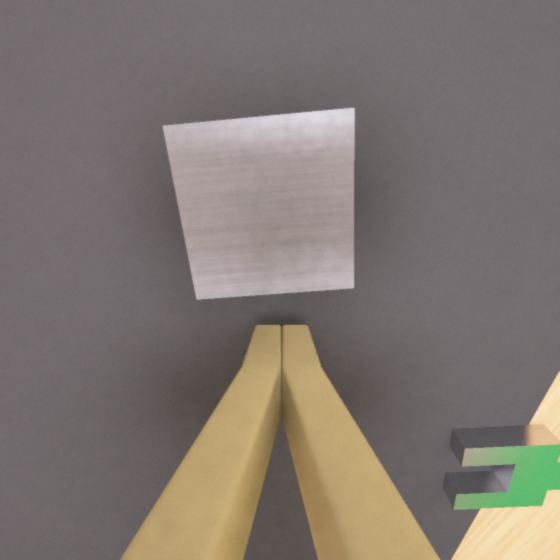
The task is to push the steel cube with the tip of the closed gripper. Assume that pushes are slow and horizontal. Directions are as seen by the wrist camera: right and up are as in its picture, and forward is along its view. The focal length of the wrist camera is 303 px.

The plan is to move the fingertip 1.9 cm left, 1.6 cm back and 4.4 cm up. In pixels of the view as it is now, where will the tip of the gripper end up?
[220, 223]

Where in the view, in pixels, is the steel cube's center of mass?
[270, 204]

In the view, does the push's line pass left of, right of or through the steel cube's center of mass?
Left of it

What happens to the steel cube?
It slides, and turns clockwise by about 20° (seen from above).
